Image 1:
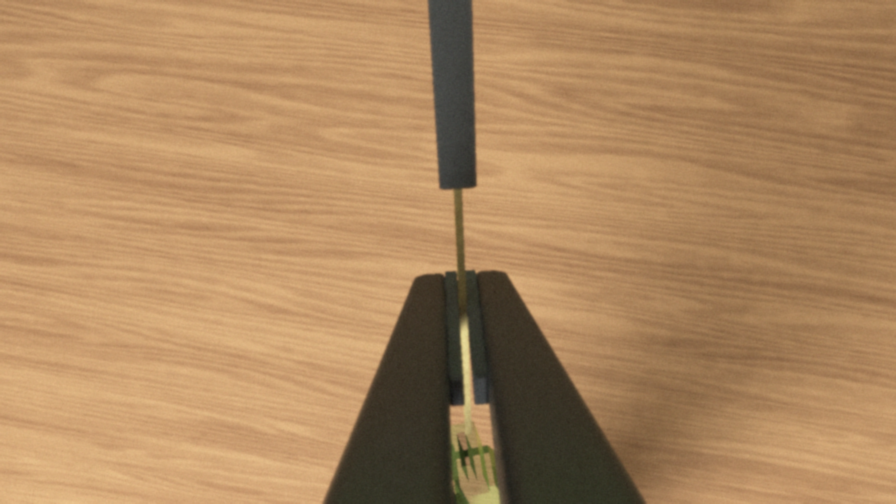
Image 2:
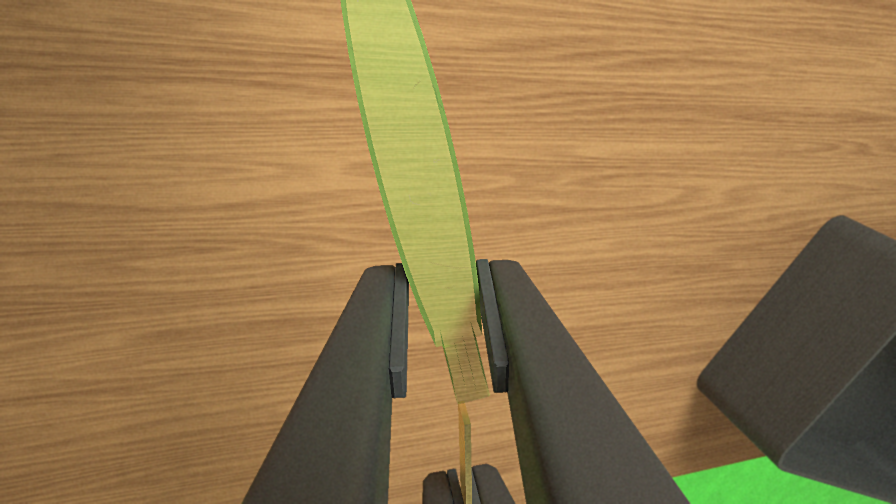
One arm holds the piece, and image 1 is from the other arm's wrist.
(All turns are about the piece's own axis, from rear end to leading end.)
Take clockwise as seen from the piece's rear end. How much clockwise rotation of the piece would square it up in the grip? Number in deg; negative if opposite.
2

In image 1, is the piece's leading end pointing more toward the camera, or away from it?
toward

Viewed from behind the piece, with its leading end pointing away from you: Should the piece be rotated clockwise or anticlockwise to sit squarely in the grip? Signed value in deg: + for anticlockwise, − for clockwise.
-2
